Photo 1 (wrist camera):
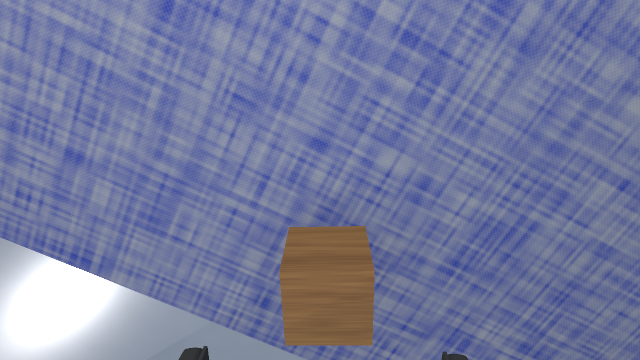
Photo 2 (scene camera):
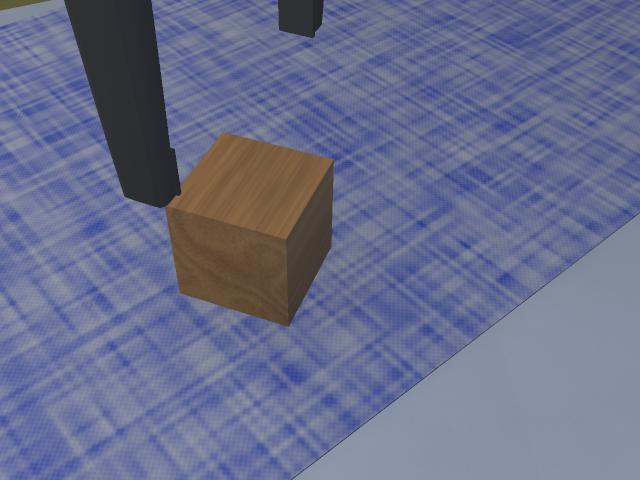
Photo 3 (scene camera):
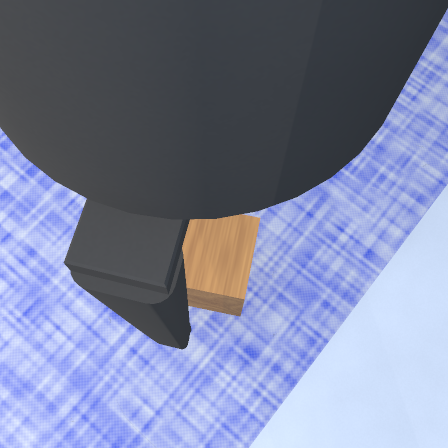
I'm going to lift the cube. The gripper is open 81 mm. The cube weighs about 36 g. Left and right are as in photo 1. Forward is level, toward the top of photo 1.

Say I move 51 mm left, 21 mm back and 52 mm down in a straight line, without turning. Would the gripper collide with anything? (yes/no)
yes
